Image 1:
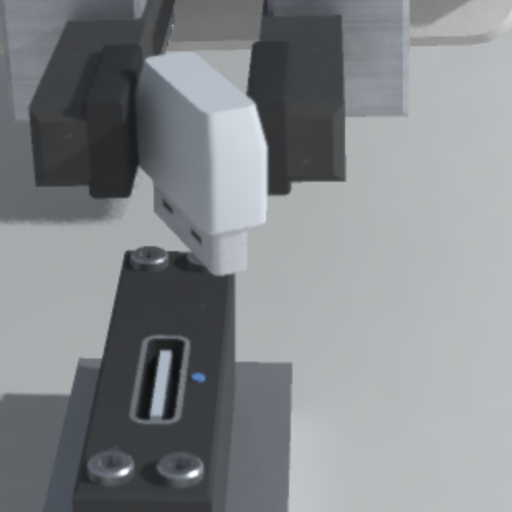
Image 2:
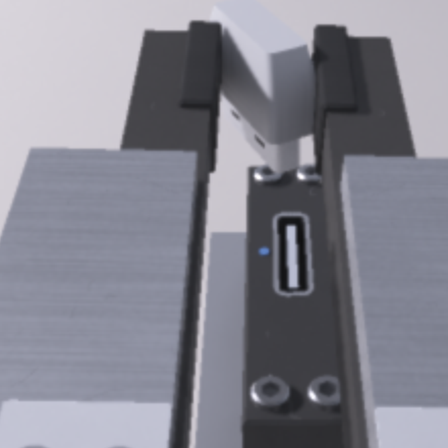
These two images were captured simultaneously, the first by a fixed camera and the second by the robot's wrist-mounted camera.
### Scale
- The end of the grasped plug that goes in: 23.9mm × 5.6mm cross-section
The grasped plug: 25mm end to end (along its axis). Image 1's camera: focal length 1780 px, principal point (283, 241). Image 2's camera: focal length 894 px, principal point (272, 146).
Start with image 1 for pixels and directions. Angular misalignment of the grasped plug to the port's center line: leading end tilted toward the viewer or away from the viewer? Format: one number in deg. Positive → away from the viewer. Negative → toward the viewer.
0
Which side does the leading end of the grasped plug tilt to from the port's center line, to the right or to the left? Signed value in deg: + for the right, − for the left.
0
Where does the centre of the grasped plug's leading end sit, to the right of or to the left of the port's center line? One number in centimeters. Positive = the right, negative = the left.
+0.61
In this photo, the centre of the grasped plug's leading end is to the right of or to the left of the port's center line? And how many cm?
0.61 cm right
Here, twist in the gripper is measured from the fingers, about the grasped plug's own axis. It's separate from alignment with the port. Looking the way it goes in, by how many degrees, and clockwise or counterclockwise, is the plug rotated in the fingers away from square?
It's rotated 27° counterclockwise away from square.
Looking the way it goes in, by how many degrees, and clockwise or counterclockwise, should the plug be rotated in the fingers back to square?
It should be rotated 27° clockwise back to square.
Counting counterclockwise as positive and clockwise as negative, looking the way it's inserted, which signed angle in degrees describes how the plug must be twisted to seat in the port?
-27°
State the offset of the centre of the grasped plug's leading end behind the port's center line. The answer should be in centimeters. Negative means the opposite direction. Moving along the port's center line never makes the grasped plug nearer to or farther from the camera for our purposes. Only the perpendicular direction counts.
-0.37
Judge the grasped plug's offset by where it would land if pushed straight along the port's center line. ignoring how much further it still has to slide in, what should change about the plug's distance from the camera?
make it farther
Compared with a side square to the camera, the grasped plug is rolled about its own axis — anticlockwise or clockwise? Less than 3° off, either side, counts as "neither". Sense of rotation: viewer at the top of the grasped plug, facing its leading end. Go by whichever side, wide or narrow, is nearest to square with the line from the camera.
anticlockwise
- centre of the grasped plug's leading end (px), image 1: (199, 239)
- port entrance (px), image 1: (160, 378)
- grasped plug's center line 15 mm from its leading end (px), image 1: (198, 146)
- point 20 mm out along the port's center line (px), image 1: (158, 264)
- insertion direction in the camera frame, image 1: [-0.02, 0.89, 0.46]
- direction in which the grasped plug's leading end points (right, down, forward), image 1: [-0.02, 0.89, 0.46]
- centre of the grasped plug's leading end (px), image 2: (260, 139)
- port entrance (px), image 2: (292, 252)
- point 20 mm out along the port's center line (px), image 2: (293, 174)
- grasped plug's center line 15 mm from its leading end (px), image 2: (259, 72)
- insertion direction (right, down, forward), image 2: [0.00, 0.83, 0.56]
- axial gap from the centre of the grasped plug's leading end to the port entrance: 2.61 cm
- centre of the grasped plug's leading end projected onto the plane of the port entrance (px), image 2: (261, 242)
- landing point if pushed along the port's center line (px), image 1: (200, 389)
